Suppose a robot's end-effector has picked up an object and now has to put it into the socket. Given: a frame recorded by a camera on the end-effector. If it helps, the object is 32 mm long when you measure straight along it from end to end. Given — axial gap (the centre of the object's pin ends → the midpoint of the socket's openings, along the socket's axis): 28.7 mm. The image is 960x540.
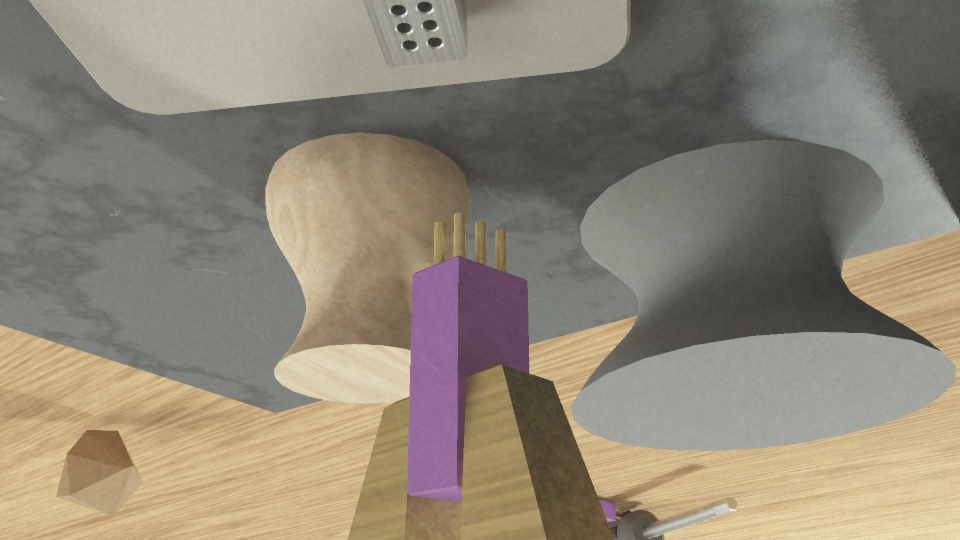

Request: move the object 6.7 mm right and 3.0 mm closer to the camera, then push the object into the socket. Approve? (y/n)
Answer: No. That move goes the wrong way. Swing the object's tail end 5 deg closer to the camera, pivoting on its leading end. Turn it 37 deg clockwise, as seen from its tail end. Shift the object 6.7 mm left and 3.0 mm closer to the camera. Then guide it straight in.
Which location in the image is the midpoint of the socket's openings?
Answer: (417, 27)
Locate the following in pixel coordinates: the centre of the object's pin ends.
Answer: (470, 227)
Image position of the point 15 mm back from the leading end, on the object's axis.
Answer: (470, 345)
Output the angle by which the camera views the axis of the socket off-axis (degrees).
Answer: 49 deg
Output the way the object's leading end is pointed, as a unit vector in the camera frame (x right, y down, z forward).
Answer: [0.00, -0.93, 0.36]
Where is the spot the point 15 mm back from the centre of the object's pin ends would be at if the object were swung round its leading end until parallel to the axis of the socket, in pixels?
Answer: (472, 341)
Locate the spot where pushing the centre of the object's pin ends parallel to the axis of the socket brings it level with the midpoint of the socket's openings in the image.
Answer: (467, 43)
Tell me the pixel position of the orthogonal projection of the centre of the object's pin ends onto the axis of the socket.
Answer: (414, 215)
